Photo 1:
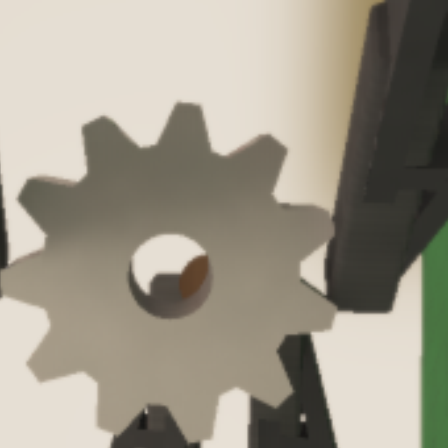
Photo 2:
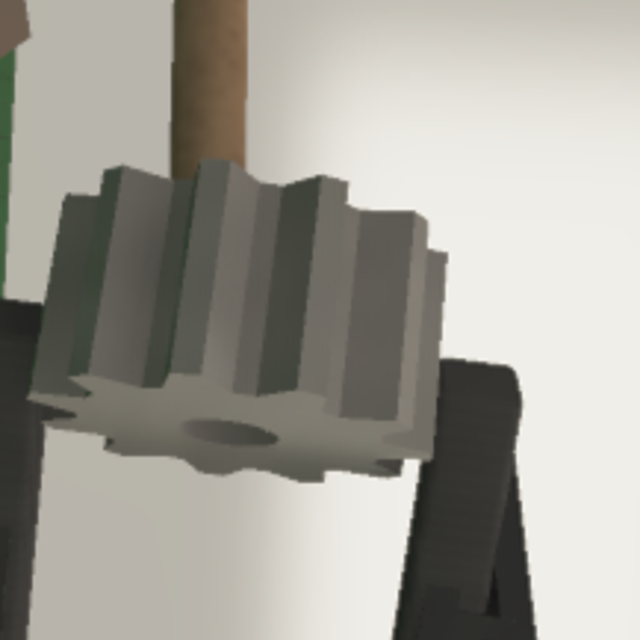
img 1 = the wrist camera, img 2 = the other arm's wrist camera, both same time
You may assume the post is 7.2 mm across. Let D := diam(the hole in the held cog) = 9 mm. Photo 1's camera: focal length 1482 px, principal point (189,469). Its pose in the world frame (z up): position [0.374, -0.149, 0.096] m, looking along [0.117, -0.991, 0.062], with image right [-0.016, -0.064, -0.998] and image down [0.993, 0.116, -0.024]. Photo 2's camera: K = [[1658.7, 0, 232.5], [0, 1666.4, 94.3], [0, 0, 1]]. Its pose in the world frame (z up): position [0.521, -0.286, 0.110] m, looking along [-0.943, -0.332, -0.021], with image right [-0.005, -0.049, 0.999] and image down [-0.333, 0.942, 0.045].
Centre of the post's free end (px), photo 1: (209,283)
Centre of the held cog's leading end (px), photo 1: (170,263)
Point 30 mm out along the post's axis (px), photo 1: (182,281)
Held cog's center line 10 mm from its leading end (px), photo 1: (170,270)
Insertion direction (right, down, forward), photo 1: [0.10, -0.11, 0.99]
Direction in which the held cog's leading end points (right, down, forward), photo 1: [-0.01, -0.21, 0.98]
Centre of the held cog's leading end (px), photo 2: (253,236)
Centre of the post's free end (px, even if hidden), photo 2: (207,200)
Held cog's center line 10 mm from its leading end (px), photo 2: (240,340)
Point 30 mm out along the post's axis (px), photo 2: (201,535)
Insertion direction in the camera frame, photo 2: [0.01, -0.94, 0.33]
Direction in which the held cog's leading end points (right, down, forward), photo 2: [0.13, -0.90, 0.42]
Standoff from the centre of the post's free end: 0.003 m
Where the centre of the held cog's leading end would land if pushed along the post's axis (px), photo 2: (254,207)
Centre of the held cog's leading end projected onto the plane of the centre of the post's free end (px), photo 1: (173,264)
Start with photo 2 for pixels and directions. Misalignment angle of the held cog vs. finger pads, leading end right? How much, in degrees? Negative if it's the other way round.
0
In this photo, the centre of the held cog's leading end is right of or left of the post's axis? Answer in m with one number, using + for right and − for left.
0.004
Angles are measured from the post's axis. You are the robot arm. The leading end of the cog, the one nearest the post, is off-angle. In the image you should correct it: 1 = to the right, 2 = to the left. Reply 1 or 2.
2
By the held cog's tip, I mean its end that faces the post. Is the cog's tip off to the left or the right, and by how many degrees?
The right, 7°
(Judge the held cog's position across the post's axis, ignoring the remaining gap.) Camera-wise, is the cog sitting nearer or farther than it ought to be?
farther
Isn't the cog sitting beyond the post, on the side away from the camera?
Yes
